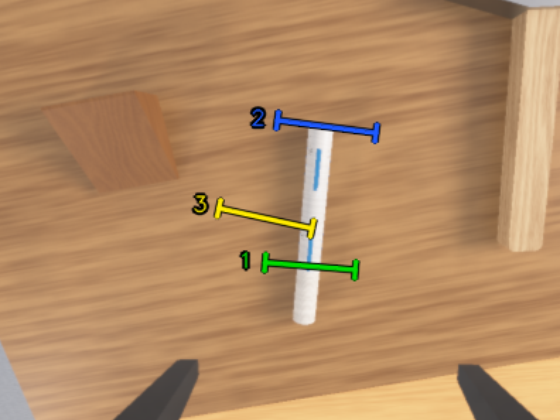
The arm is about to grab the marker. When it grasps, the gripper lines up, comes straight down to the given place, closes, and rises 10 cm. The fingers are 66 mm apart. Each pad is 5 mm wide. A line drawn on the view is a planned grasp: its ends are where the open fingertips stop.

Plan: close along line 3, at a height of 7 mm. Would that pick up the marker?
No
